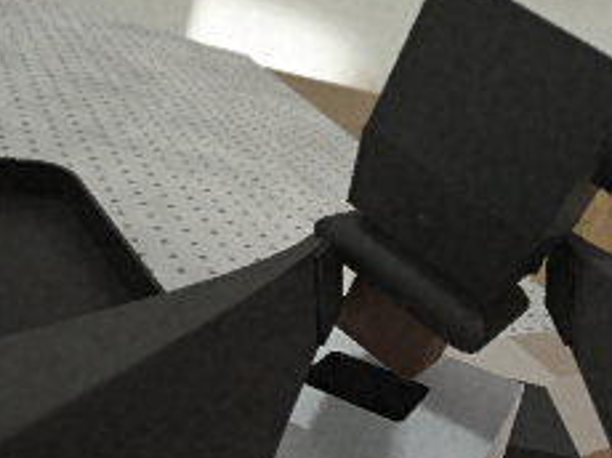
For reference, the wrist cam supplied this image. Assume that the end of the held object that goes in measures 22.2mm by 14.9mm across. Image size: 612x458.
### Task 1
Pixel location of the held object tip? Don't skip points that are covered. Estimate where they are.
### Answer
(385, 343)

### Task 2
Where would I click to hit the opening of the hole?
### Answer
(365, 383)

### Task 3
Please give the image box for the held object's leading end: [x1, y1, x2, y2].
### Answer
[332, 307, 435, 383]

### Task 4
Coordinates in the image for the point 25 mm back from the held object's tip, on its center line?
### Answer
(436, 253)

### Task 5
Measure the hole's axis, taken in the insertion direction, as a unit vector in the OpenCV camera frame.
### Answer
[-0.22, 0.92, 0.32]

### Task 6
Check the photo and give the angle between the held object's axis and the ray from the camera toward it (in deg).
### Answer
59

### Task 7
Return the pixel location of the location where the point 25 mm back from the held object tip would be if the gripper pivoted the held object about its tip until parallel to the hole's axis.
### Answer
(408, 239)

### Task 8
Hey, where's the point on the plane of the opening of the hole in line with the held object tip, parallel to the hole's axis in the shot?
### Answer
(381, 362)

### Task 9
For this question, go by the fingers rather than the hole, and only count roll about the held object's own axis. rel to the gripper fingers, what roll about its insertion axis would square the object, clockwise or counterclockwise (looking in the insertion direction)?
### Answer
counterclockwise

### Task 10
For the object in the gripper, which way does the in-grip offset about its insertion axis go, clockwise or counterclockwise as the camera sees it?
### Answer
clockwise

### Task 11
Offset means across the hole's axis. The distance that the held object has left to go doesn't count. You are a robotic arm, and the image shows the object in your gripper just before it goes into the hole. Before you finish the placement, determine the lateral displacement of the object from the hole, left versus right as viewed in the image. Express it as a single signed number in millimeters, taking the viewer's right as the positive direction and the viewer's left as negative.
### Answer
+2.4 mm

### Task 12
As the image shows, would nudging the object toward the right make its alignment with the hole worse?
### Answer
Yes

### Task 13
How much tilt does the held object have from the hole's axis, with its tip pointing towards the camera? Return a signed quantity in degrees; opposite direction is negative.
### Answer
-6

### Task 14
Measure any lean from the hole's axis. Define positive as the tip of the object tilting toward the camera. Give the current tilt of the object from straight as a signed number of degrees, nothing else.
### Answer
-6

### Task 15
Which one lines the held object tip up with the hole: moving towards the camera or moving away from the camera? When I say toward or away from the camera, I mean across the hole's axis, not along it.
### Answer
towards

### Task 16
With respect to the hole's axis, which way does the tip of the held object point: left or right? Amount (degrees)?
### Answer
15 degrees left

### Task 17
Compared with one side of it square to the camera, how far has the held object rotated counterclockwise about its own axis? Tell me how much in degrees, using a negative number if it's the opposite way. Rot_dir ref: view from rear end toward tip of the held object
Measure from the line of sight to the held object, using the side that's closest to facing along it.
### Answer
-16

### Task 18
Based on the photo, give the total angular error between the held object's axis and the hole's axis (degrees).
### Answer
16

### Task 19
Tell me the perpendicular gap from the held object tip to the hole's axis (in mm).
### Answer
10.8
